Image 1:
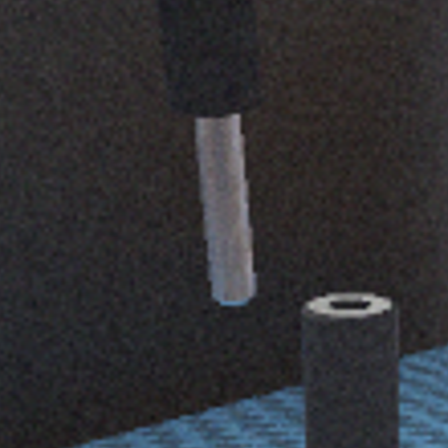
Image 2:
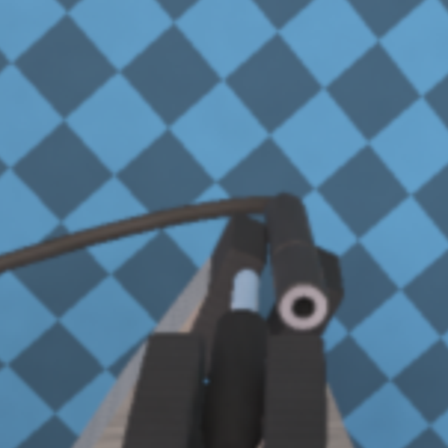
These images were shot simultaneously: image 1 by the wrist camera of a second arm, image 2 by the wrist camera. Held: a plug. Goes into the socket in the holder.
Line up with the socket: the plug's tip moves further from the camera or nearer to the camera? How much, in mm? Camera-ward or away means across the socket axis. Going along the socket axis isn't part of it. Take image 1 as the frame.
1.8 mm nearer
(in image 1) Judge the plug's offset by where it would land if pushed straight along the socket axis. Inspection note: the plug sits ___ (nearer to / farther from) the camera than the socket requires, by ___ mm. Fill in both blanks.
Farther from, 1.8 mm
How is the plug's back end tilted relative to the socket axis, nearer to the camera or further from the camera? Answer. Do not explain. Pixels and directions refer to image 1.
Nearer
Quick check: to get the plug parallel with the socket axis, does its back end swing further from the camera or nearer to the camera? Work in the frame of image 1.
Further
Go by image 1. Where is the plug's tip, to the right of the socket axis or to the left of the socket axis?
Left
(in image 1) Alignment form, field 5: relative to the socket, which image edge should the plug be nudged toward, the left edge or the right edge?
Right edge
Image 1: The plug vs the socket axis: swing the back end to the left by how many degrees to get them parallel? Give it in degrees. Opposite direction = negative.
-2.3
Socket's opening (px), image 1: (349, 305)
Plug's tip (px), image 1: (234, 300)
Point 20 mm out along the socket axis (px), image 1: (345, 83)
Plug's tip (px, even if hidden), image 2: (247, 279)
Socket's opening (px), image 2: (303, 307)
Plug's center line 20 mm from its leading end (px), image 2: (241, 338)
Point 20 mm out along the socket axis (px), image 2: (313, 359)
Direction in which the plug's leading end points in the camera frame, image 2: [-0.01, -0.46, 0.89]
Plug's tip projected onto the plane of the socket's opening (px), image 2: (247, 279)
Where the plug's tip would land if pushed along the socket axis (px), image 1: (234, 302)
